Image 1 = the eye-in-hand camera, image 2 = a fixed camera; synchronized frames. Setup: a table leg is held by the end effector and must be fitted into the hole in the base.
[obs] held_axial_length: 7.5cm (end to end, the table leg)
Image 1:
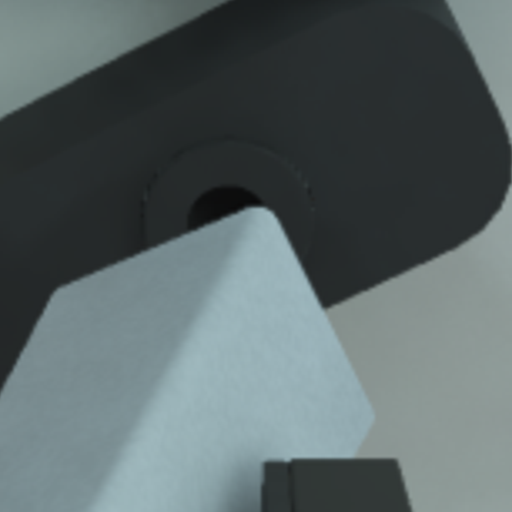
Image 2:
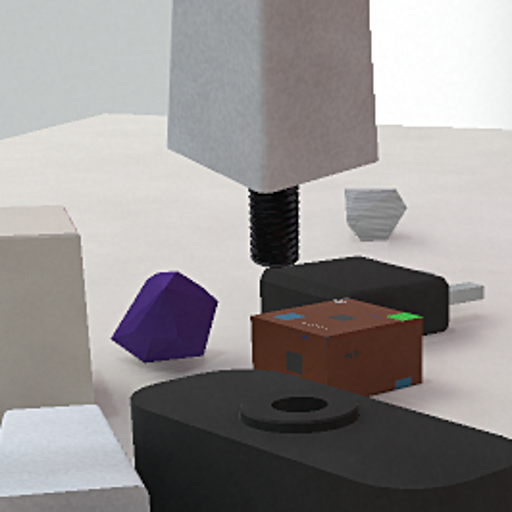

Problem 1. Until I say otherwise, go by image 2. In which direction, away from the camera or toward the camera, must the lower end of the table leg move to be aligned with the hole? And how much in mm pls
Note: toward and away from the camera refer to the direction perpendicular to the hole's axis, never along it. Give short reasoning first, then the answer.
Image 2: leading end at [274, 258], hole at [299, 404]
Image 1: leading end at [251, 287], hole at [228, 223]
Let g be the gap along the axis, d the offset away from image 2's camera, and s the offset to the right in image 2
s ≈ -3.1 mm
In image 2 it looks 23.7 mm out along the axis: 0.96 g + 0.28 d = 23.7
In image 1 it looks 1.9 mm across the axis (right is positive): 0.96 d - 0.27 s = 1.9
Solving: g = 24.4 mm, d = 1.1 mm
=> Toward, 1.1 mm
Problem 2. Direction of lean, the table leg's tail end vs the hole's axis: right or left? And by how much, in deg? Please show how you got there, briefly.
Leading end at [274, 258]
30 mm back along its center line: [272, 75]
If it were straight, that would be at [267, 65]
The difference has a component of 5.2 px right
At about 6.69 px/mm, that's 5.2 / 6.69 = 0.8 mm
Its tail end leans asin(0.8 / 30) = 2° that way, so its leading end points left
=> Right, 2 degrees
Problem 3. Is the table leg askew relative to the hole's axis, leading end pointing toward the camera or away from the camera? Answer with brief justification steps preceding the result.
If it were straight, the table leg would be seen about 79° from end-on
It's seen about 65° from end-on
Its tail end leans 79 - 65 = 14° toward the camera, so its leading end points away from the camera
=> Away
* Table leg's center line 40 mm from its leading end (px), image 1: [152, 466]
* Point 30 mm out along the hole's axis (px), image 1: [235, 337]
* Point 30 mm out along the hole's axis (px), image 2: [293, 224]
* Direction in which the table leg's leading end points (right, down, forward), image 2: [-0.10, 0.83, 0.55]
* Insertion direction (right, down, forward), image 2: [-0.03, 0.94, 0.35]
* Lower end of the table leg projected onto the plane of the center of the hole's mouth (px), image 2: [280, 403]
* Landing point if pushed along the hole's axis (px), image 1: [243, 200]
